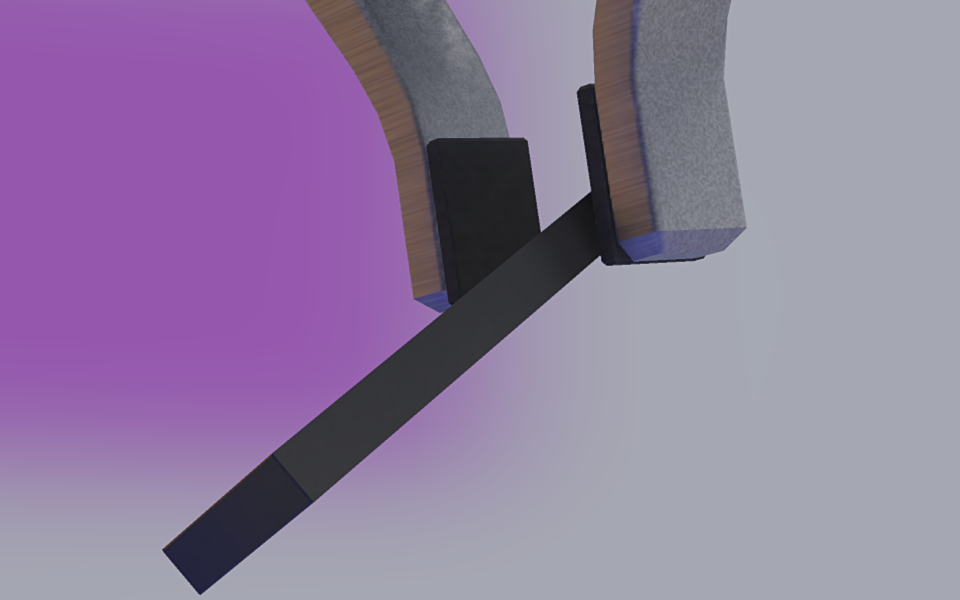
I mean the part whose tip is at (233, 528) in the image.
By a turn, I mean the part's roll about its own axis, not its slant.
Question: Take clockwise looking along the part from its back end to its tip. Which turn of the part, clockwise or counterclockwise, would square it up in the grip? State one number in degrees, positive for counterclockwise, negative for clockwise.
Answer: 16
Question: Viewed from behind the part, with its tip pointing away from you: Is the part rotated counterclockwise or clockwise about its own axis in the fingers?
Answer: clockwise
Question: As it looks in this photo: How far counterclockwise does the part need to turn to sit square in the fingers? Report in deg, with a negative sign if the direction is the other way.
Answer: -16
